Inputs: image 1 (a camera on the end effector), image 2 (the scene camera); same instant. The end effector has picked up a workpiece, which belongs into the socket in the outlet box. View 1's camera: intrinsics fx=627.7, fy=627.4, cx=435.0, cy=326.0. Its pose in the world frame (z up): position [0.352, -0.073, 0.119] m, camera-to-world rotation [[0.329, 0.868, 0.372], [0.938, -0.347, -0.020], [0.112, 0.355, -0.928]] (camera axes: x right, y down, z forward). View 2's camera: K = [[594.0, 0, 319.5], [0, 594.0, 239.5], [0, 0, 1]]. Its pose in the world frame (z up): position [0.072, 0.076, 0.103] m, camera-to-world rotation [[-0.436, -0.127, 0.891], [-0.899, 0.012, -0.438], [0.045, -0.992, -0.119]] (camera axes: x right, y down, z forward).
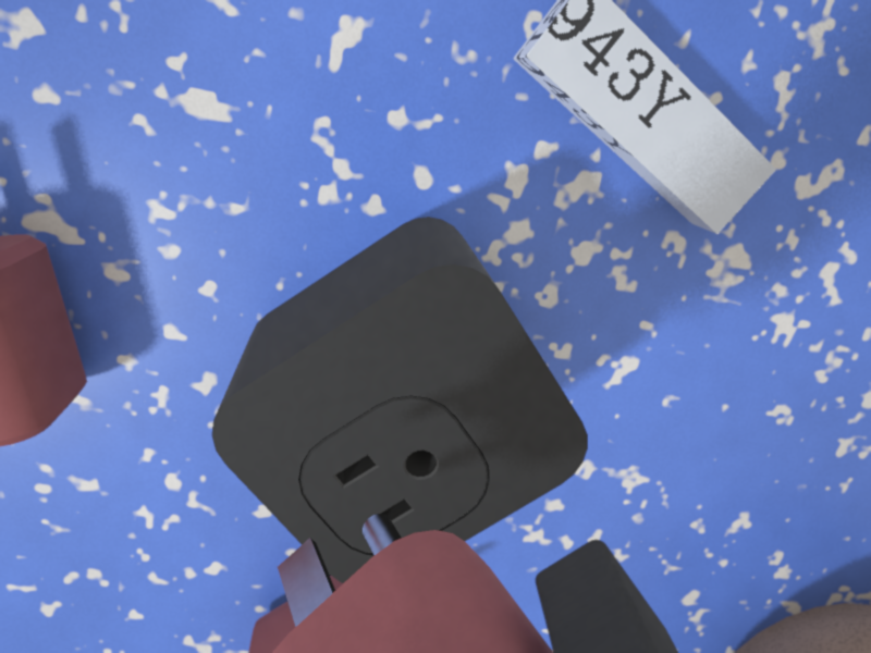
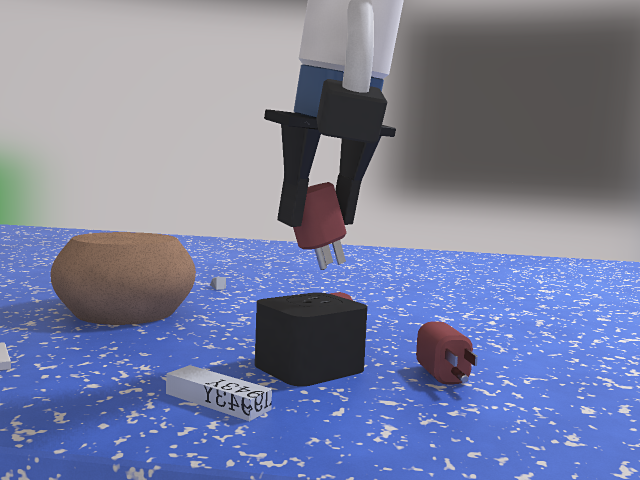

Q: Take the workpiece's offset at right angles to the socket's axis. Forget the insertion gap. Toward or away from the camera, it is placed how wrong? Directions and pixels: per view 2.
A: Too much toward the camera

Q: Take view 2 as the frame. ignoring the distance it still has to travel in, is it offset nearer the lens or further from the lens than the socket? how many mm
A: nearer the lens, 3 mm

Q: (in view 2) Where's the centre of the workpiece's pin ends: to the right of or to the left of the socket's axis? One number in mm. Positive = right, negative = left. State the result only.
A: 9

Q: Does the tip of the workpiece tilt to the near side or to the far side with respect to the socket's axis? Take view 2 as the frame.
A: Far side

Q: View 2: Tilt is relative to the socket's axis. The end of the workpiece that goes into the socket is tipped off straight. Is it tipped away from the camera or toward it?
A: away

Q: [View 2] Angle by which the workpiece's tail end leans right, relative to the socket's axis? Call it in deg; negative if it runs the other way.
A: -18

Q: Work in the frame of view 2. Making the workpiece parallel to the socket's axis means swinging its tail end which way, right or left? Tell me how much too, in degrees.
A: Right, 18°
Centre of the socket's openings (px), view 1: (396, 480)
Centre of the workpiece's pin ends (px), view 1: (347, 550)
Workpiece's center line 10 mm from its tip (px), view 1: (368, 594)
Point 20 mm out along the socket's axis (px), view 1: (402, 550)
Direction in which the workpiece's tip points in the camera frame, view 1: [-0.42, -0.33, 0.85]
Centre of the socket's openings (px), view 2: (314, 300)
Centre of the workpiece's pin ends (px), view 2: (330, 266)
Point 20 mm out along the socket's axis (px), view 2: (315, 271)
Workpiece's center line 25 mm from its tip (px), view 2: (320, 229)
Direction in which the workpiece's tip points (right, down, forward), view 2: [0.27, 0.95, 0.15]
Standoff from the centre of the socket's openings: 24 mm
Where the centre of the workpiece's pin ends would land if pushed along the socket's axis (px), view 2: (328, 302)
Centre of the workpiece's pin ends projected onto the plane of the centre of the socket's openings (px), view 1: (349, 463)
